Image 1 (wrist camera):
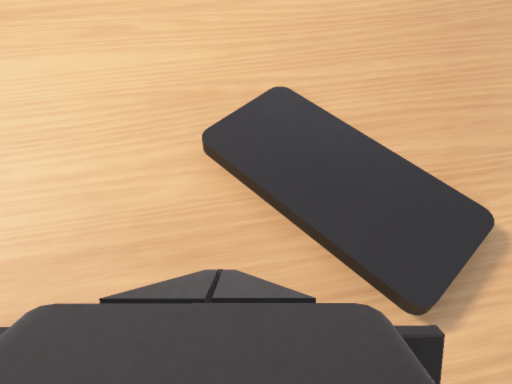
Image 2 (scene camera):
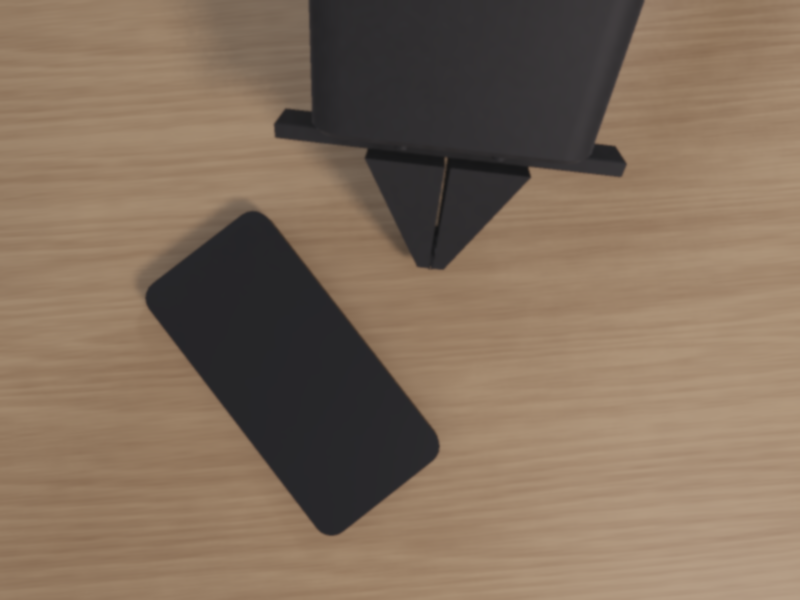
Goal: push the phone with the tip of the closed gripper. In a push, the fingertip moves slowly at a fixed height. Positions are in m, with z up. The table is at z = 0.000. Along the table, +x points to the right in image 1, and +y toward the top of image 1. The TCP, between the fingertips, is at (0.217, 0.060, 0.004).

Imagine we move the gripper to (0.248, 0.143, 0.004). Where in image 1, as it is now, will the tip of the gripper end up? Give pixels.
(286, 138)

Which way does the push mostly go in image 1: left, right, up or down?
up

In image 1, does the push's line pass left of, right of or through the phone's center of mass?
Left of it

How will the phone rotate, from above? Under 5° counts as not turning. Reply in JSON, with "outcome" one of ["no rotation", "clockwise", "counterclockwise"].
{"outcome": "clockwise"}
